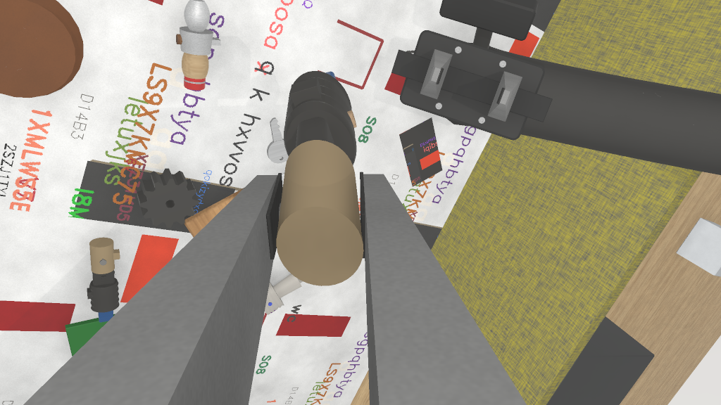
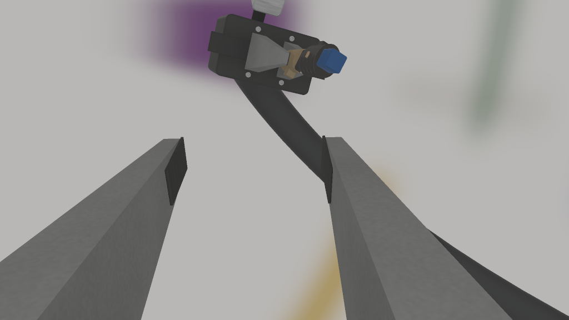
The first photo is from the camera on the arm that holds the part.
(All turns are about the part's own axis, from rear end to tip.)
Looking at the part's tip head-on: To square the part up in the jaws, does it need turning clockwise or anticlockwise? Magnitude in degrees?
16° anticlockwise
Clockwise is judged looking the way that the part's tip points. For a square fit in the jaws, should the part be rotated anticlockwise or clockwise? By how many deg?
16° clockwise
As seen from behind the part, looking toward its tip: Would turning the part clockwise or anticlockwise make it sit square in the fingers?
Clockwise
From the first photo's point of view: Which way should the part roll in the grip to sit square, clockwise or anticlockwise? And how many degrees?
16° clockwise
